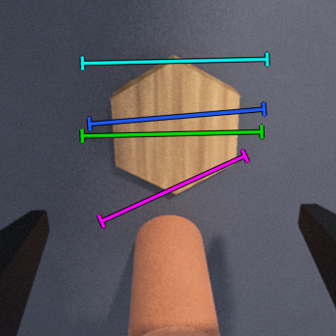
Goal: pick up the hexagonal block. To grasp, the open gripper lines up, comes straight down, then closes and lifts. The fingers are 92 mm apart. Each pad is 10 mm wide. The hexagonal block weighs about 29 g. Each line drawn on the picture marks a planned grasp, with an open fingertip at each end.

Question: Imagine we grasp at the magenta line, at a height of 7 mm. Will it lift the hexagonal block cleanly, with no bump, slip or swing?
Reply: No.
